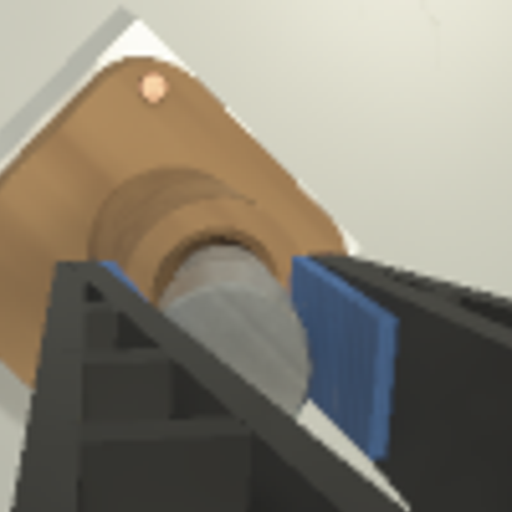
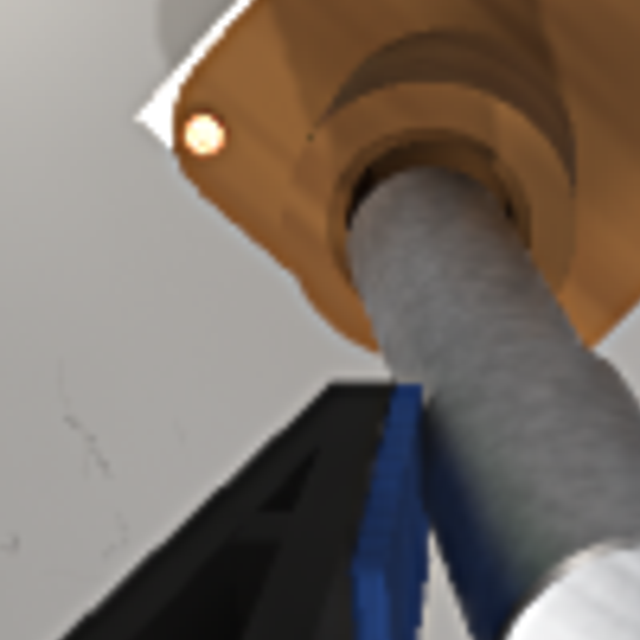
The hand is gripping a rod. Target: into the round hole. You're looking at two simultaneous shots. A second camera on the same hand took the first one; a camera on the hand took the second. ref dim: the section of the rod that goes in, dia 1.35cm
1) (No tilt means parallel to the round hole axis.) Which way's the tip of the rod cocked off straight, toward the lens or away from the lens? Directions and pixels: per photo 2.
Toward

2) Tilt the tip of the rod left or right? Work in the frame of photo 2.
Right

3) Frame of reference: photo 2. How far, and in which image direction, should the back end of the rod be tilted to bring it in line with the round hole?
17° to the left
